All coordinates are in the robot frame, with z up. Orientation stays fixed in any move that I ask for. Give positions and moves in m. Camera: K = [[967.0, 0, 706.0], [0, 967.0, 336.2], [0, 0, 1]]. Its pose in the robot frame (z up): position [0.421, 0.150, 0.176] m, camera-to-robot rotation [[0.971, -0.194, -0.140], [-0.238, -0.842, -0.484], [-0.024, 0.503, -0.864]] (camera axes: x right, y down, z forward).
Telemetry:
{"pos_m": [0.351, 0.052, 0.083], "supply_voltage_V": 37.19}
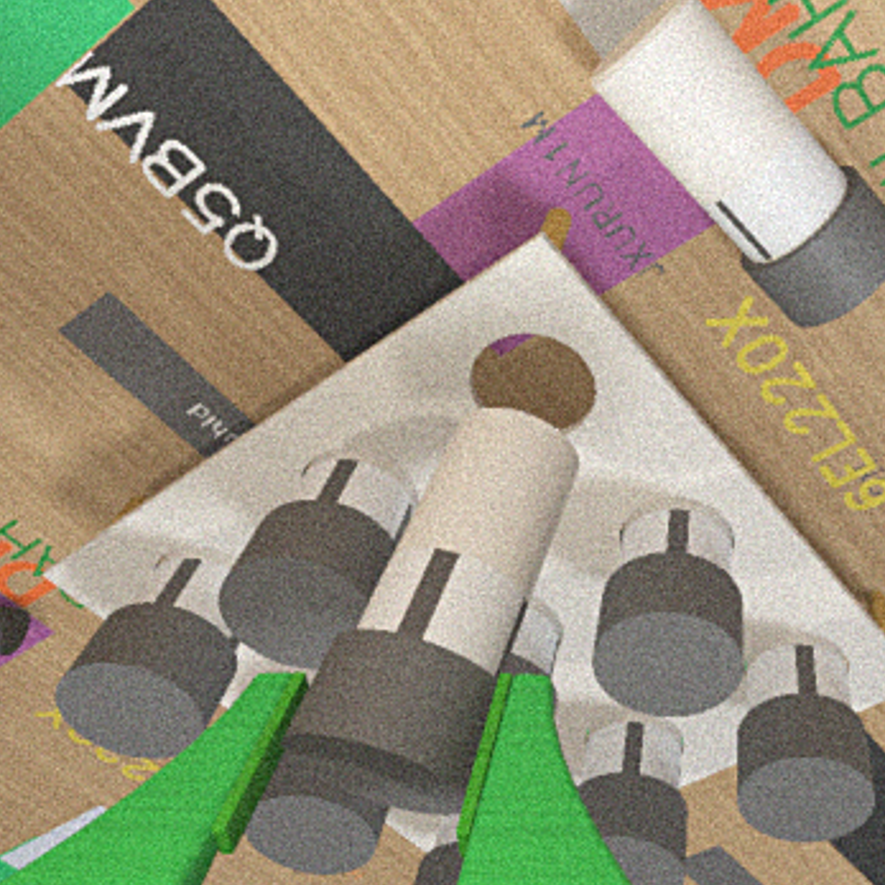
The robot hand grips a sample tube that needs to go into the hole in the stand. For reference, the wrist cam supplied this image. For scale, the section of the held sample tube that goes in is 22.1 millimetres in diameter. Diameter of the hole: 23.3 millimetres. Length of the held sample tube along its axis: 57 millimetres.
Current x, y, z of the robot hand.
[0.351, 0.052, 0.083]

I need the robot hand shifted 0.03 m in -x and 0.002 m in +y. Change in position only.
[-0.030, 0.002, 0.000]

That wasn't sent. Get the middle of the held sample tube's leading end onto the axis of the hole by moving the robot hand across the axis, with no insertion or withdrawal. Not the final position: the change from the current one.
[0.001, 0.003, 0.000]
